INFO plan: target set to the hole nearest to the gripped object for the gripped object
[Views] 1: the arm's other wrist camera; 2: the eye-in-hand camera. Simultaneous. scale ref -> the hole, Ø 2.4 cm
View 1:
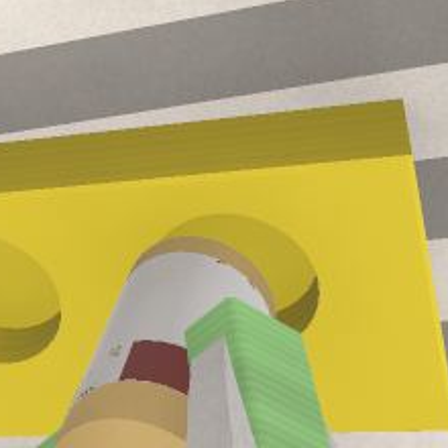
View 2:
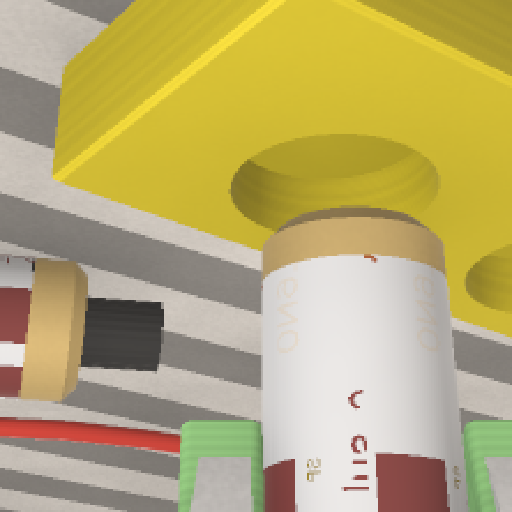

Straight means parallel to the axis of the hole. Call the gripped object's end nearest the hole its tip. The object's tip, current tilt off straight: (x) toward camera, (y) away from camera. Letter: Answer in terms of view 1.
y
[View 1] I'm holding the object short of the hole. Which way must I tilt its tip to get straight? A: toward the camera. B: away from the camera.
A
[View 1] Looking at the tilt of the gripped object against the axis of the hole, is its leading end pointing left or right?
Right
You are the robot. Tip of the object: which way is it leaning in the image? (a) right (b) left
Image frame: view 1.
a
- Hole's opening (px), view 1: [231, 285]
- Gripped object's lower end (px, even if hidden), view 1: [202, 295]
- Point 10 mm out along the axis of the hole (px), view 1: [226, 333]
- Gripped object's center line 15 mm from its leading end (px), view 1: [181, 362]
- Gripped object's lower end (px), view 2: [351, 233]
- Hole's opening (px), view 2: [334, 189]
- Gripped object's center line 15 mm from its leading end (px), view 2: [357, 367]
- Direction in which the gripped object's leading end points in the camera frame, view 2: [0.01, -0.83, 0.56]
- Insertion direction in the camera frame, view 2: [0.00, -0.76, 0.65]
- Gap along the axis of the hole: 3.8 mm
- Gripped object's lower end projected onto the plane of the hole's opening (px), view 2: [349, 204]
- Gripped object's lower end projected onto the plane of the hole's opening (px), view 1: [204, 278]
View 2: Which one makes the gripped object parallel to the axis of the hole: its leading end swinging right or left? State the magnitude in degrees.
1° left
